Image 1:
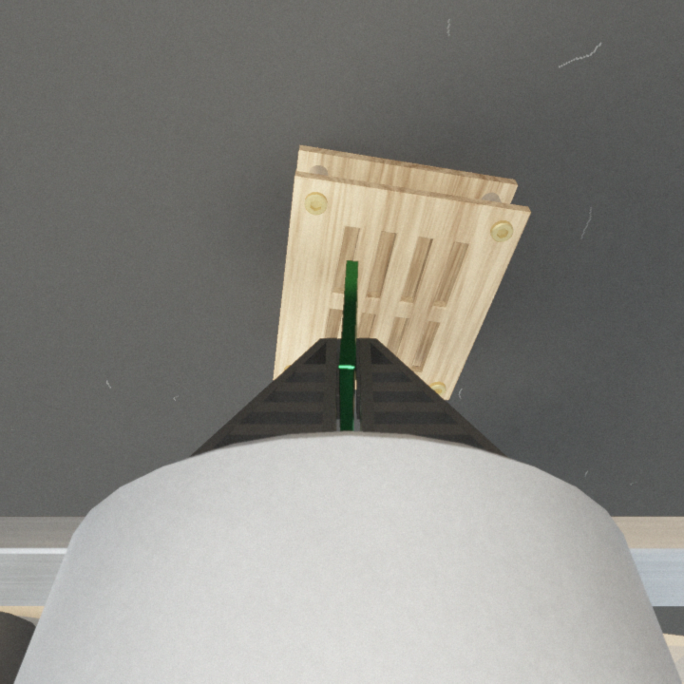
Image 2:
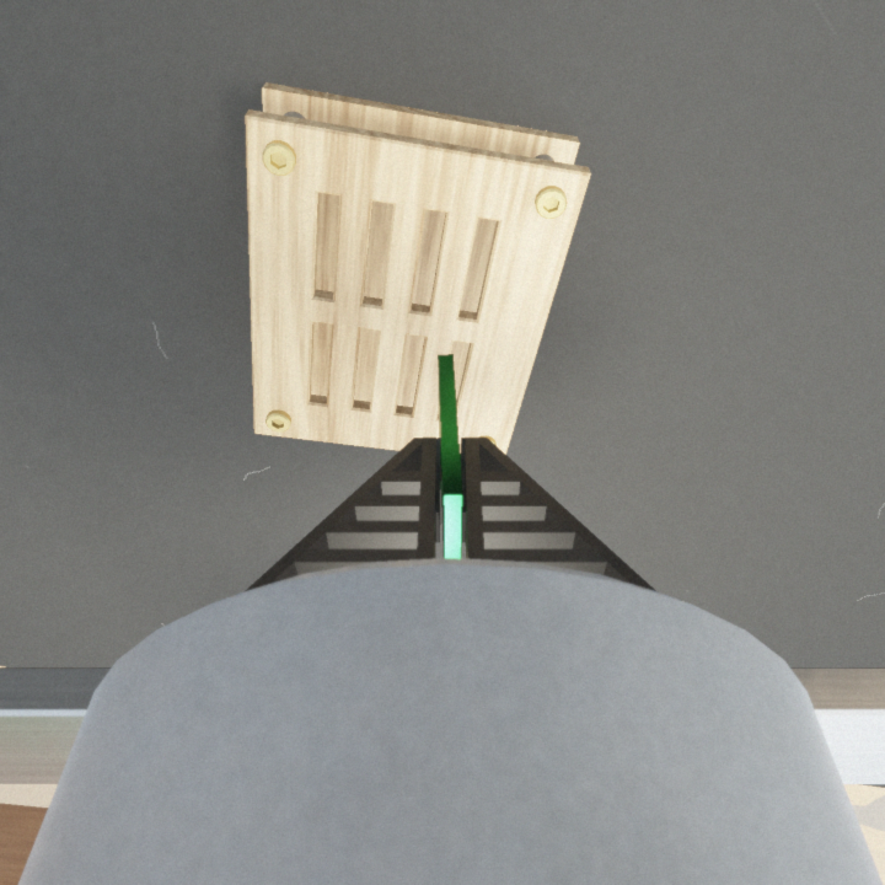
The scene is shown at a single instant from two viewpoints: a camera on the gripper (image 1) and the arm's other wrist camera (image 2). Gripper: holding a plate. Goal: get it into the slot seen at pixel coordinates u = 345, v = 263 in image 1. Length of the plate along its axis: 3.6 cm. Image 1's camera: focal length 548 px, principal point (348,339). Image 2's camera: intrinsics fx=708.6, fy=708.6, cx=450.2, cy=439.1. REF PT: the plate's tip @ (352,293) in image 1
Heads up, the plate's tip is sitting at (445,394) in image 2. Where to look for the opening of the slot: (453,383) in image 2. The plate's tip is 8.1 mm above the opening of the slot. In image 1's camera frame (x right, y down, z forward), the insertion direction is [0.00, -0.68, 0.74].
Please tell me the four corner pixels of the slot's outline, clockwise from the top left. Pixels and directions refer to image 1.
(345,227), (360,229), (346,295), (332,293)

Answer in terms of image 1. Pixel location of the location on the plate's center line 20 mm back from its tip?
(349,348)

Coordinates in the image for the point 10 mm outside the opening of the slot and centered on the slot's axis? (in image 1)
(345,286)

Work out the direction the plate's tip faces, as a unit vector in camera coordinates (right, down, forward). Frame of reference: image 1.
[0.04, -0.67, 0.74]

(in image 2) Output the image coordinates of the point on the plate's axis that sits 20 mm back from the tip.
(449,467)

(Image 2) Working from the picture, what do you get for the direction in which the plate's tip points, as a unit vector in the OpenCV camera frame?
[-0.04, -0.68, 0.73]

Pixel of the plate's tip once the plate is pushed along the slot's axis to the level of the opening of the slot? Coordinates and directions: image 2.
(445,370)

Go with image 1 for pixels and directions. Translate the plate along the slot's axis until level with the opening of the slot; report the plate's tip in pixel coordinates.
(352,274)

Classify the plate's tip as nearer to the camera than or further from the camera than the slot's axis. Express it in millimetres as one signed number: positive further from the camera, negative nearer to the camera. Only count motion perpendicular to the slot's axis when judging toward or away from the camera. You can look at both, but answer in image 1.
+3.5

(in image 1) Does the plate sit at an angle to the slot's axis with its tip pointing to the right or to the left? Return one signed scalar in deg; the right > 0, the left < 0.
+2

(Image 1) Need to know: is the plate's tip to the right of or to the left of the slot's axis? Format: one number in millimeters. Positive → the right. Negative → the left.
+1.6

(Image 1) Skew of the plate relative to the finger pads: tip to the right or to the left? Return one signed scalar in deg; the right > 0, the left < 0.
+2

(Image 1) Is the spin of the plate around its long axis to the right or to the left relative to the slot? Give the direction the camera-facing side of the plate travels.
Left

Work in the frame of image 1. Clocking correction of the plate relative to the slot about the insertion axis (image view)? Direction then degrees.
CW 9 deg

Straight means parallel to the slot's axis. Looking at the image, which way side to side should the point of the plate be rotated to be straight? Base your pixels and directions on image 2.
Right

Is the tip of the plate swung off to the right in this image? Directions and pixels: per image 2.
No.

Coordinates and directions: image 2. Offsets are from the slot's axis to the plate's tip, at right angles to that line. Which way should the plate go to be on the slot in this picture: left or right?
right

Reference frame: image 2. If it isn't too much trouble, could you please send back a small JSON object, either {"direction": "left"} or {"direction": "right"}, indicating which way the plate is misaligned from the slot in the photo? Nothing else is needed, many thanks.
{"direction": "left"}
